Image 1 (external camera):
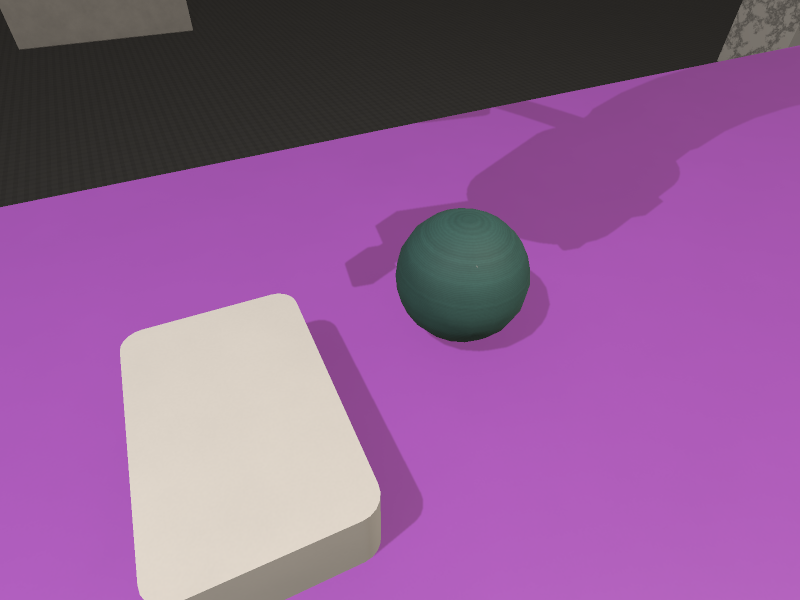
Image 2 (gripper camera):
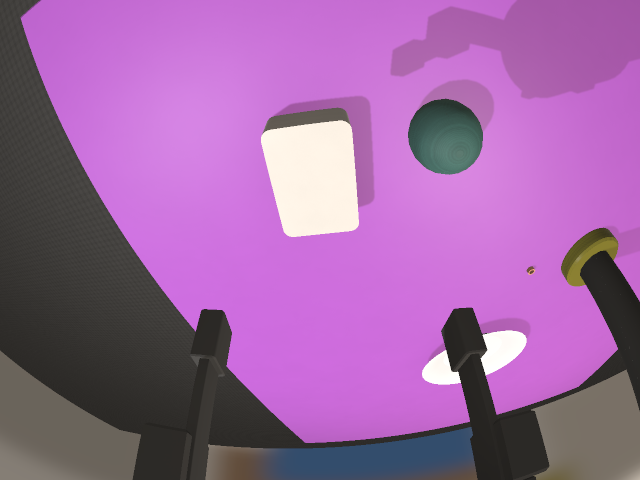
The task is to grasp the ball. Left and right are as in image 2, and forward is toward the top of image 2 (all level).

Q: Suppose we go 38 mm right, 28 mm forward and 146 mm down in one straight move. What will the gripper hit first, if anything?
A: The ball
